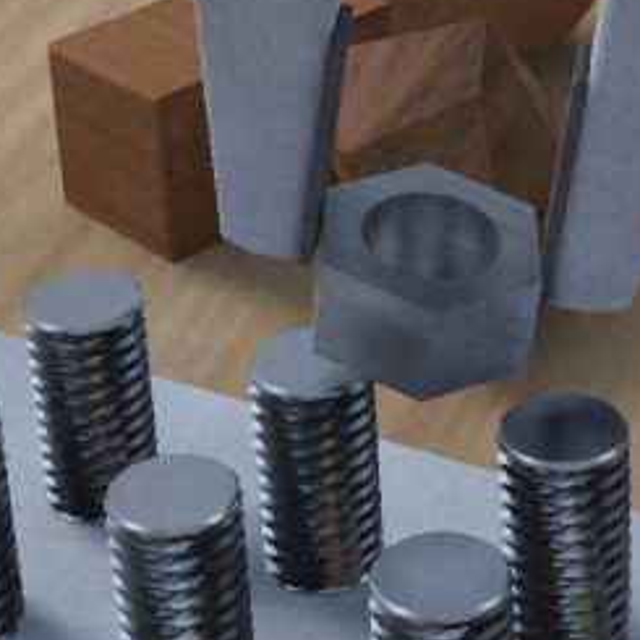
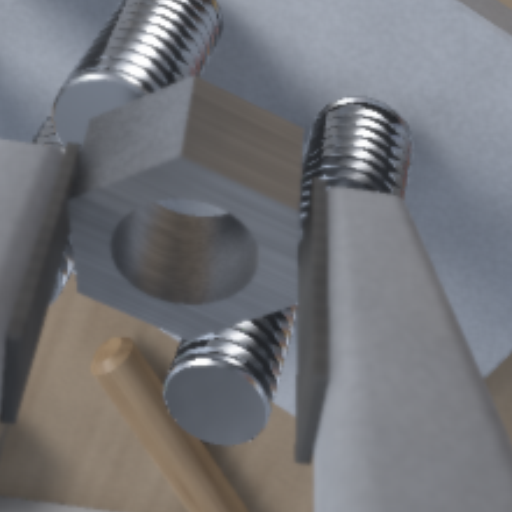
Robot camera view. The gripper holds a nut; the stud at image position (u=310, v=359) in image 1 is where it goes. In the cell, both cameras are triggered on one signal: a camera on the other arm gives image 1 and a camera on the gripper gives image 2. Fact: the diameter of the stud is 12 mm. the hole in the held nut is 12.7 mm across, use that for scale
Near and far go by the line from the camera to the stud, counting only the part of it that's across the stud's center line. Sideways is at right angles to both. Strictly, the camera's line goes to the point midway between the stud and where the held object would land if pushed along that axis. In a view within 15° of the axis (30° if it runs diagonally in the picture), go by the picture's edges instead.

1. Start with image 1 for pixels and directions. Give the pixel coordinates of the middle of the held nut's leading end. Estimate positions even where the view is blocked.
(418, 324)
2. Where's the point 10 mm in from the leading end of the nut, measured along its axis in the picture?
(431, 236)
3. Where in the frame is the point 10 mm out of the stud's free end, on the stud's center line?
(304, 264)
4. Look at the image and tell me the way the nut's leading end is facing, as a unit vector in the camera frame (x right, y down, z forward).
[-0.11, 0.84, 0.54]
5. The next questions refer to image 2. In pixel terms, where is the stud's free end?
(107, 127)
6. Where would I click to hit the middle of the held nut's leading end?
(198, 166)
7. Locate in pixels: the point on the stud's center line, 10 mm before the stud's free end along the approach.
(69, 191)
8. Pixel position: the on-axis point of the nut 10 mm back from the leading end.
(185, 251)
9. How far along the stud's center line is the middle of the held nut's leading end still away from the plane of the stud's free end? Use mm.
3.4 mm
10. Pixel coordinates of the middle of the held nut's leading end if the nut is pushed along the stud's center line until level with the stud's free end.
(207, 145)
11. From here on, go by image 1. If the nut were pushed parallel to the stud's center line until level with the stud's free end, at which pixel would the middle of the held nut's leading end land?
(419, 356)
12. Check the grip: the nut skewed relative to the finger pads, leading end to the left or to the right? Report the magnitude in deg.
Right, 0.5°
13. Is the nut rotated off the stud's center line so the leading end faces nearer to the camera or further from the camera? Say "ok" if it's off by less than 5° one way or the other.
Further
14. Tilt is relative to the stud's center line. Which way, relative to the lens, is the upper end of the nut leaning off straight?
Toward the lens
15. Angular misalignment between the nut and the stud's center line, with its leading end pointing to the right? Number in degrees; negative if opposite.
-8.6
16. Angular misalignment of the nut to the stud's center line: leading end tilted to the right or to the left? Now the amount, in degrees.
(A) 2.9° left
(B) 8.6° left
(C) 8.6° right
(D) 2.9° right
B
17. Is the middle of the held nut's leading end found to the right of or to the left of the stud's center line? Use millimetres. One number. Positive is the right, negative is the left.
10.0
